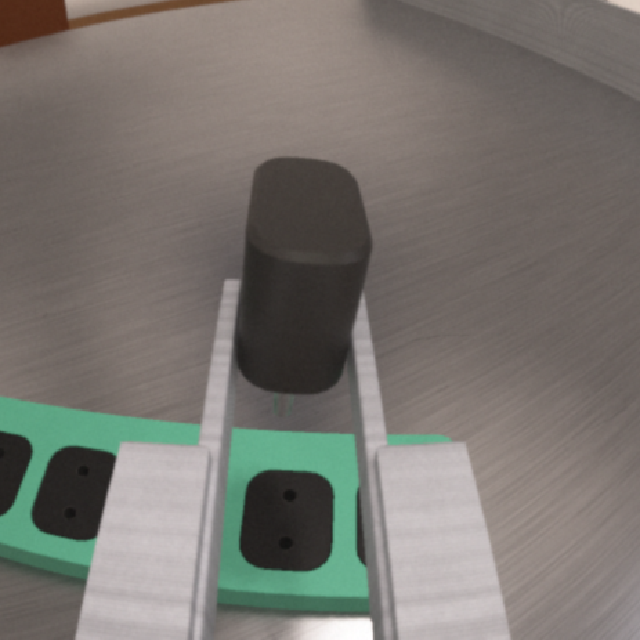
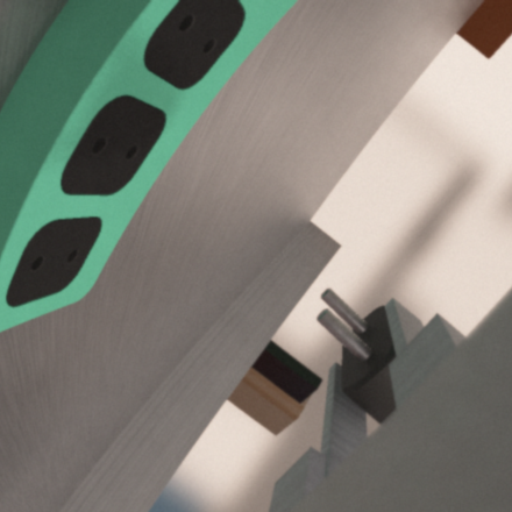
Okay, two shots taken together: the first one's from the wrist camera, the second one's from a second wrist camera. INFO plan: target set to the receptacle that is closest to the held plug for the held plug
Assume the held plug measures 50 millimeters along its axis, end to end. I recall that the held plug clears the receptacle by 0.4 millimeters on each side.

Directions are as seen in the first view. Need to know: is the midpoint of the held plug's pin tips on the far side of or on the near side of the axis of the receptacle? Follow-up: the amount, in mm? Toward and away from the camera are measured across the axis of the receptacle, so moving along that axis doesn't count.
far side, 5.2 mm
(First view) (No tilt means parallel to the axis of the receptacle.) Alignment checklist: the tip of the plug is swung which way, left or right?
left
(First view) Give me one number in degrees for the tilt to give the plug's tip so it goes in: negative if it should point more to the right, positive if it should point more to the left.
-7°
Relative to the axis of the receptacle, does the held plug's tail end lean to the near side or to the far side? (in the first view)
far side
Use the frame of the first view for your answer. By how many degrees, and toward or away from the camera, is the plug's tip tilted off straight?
5 degrees, toward the camera.
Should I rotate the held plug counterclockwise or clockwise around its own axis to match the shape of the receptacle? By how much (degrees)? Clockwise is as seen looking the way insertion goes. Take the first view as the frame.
clockwise, 4°
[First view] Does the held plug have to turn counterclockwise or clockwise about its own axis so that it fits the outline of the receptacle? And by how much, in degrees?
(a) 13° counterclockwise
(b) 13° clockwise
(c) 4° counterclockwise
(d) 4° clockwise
d
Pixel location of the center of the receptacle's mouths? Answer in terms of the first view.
(287, 518)
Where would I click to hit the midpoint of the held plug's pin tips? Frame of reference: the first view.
(282, 381)
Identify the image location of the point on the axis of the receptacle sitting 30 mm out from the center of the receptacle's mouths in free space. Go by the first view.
(286, 482)
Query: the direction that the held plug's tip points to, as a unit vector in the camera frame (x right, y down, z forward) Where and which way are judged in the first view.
[-0.11, 0.84, 0.52]
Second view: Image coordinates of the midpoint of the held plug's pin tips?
(322, 301)
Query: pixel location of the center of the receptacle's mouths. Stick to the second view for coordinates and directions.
(117, 149)
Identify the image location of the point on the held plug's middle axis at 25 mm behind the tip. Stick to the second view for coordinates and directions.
(383, 359)
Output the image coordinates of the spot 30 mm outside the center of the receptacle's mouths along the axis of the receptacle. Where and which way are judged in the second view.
(191, 207)
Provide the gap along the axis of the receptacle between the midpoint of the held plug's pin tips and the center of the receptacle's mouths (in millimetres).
75.1 mm
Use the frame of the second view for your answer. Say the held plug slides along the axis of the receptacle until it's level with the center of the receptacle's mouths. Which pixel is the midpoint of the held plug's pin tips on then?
(127, 149)
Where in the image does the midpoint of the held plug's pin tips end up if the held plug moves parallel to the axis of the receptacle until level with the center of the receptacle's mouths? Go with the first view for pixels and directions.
(286, 505)
